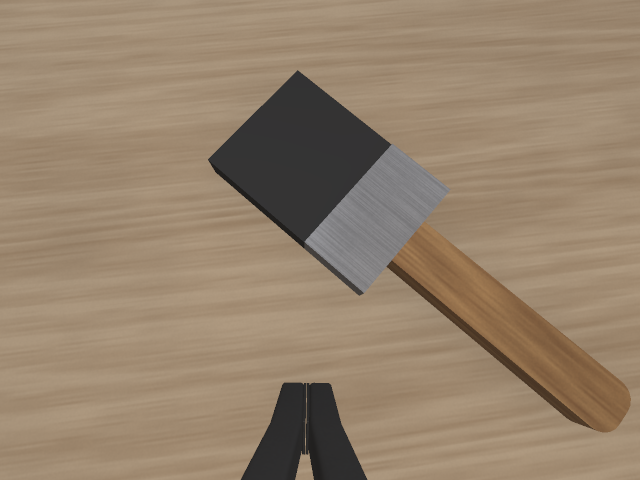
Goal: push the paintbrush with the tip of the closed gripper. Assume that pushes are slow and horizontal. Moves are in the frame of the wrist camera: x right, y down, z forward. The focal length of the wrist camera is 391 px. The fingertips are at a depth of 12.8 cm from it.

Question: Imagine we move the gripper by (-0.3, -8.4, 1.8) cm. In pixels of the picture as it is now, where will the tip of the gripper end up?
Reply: (299, 152)

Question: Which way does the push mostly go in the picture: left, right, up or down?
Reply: up

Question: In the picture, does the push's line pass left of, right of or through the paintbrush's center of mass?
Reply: Left of it

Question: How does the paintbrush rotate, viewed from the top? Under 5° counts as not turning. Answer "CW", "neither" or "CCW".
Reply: CW

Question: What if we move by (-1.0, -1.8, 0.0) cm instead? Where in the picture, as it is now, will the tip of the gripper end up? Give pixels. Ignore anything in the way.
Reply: (275, 344)
